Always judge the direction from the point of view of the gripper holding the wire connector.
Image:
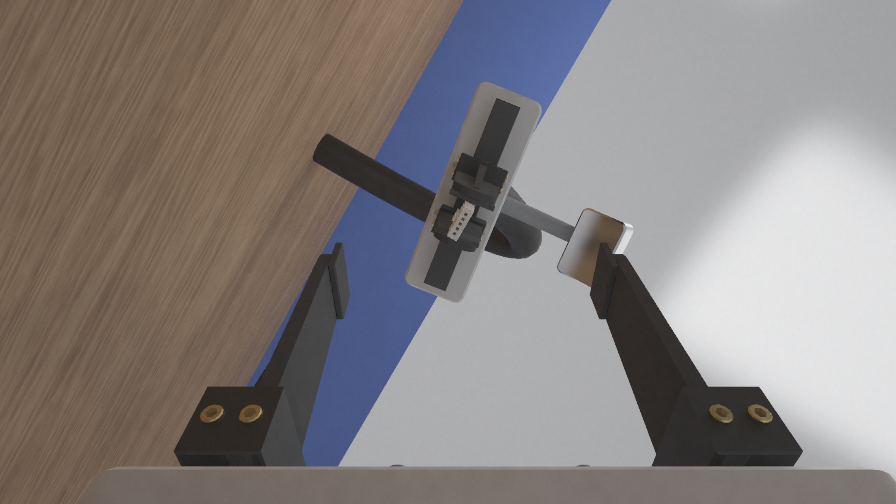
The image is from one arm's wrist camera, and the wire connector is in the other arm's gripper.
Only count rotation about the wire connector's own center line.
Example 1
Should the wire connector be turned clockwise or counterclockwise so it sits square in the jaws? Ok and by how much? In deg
9° clockwise
